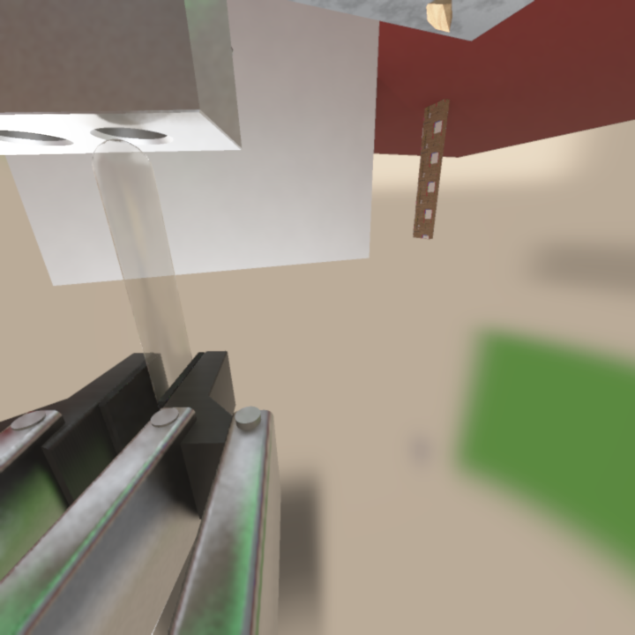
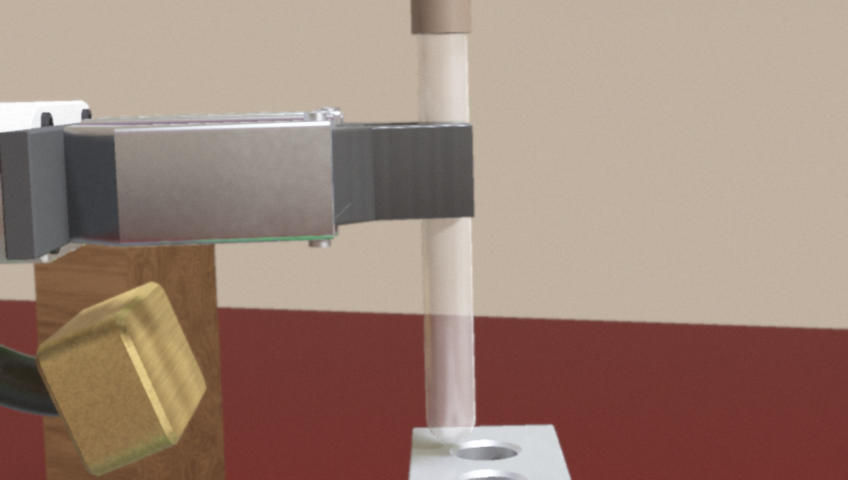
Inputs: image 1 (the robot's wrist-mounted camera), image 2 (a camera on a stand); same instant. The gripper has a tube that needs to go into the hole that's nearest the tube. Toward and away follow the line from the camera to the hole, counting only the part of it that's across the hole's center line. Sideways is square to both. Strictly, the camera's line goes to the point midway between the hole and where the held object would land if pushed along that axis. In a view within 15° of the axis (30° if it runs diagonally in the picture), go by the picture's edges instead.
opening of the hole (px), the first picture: (134, 137)
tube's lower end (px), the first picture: (117, 140)
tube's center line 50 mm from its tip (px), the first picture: (168, 355)
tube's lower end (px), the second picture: (451, 441)
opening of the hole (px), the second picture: (485, 450)
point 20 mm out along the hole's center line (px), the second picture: (483, 363)
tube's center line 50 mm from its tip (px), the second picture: (446, 220)
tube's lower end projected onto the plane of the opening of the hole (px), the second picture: (451, 450)
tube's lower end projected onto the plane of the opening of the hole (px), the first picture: (114, 127)
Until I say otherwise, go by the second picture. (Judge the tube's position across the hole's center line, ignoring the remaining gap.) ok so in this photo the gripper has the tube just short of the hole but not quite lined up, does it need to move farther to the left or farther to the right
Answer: farther to the right
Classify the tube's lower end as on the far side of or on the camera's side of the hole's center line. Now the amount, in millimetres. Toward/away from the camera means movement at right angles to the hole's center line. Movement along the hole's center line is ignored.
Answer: 0 mm
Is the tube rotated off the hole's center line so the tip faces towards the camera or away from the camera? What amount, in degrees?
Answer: 0°
